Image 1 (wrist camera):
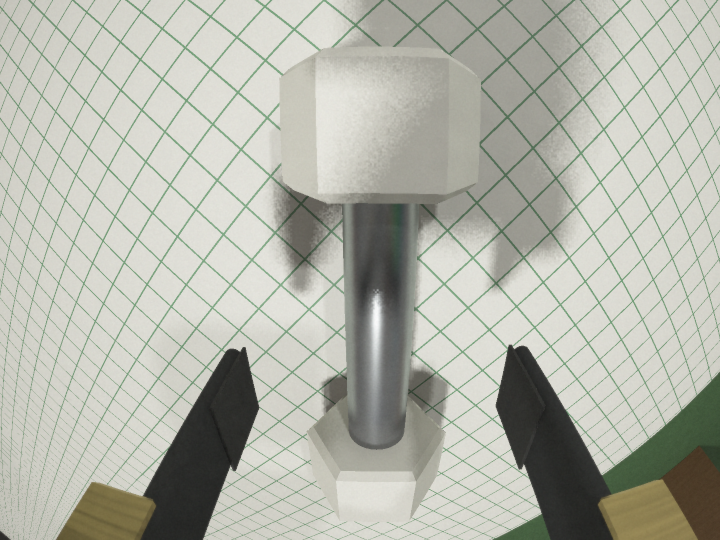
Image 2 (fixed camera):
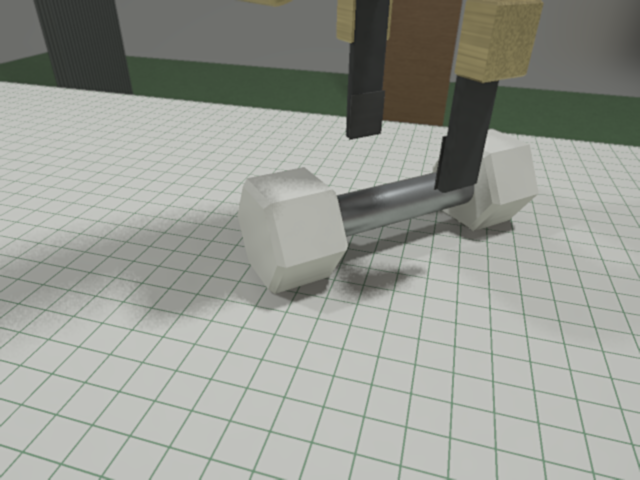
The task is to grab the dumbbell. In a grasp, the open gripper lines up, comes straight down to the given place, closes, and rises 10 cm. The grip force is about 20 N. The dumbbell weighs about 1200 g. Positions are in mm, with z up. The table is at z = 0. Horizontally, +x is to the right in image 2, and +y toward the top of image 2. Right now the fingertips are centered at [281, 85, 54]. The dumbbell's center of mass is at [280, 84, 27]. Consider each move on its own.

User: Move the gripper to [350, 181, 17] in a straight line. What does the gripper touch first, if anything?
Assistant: The dumbbell

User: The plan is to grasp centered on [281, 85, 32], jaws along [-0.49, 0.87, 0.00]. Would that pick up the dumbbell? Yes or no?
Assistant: No

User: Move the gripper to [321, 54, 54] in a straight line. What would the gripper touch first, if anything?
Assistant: Nothing

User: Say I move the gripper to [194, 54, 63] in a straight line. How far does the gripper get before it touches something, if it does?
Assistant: All the way
